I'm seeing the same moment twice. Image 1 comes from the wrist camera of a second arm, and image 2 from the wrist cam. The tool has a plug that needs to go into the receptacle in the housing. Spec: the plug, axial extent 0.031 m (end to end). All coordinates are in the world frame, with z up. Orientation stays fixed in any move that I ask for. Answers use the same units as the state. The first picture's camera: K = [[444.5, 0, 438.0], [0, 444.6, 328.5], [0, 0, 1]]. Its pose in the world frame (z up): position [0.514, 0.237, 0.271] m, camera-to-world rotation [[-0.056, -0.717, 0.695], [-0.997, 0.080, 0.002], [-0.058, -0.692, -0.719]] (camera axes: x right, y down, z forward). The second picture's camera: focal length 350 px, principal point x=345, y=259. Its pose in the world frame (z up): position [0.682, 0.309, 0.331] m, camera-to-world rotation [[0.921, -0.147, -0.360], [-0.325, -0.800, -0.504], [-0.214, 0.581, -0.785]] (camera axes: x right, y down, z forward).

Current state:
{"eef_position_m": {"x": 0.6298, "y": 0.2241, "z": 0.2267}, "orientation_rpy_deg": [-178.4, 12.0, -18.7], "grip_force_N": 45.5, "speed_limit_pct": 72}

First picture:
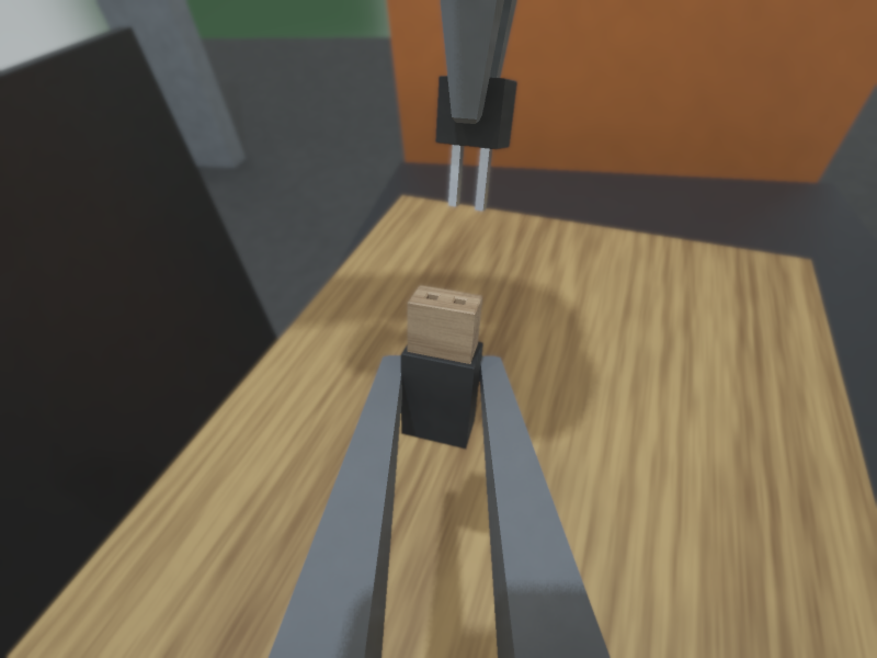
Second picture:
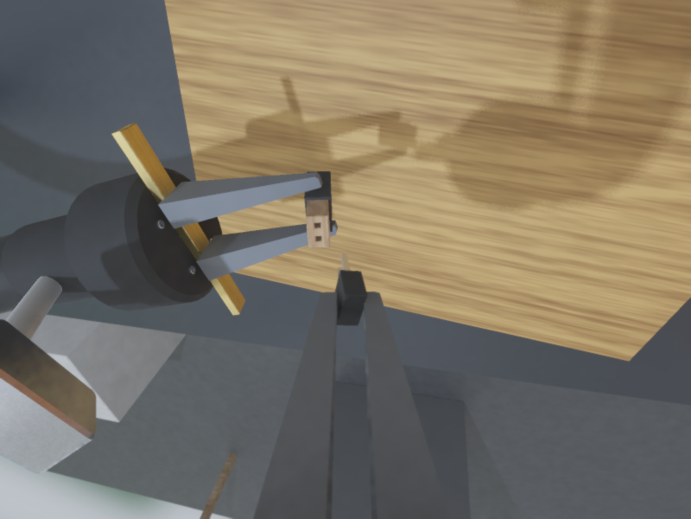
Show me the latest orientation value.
[-178.4, 12.0, -18.7]
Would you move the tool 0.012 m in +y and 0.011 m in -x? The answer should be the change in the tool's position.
{"x": -0.0110, "y": 0.0120, "z": 0.0000}
